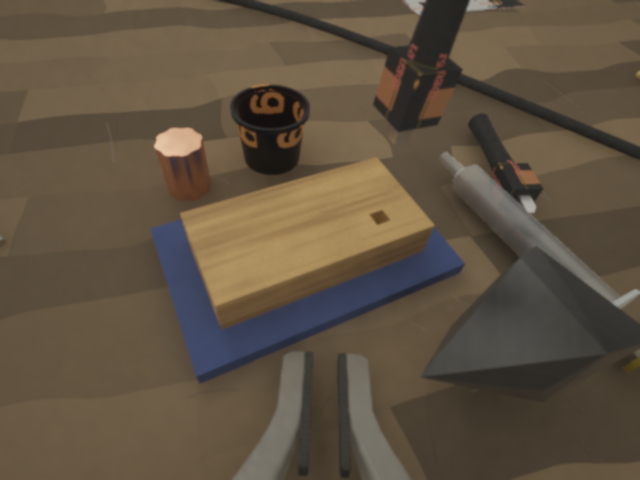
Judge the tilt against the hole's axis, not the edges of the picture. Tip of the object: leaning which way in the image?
Left

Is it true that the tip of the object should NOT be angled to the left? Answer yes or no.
yes

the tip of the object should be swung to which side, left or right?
right

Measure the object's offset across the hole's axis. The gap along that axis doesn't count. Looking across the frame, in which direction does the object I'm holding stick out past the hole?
To the left.

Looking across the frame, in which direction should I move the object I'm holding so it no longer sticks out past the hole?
To the right.

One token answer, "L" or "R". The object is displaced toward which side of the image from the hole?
L

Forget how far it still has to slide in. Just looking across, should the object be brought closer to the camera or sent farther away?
closer

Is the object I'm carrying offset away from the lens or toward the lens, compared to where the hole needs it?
It's offset away from the lens.

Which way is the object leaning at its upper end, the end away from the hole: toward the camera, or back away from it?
Back away from it
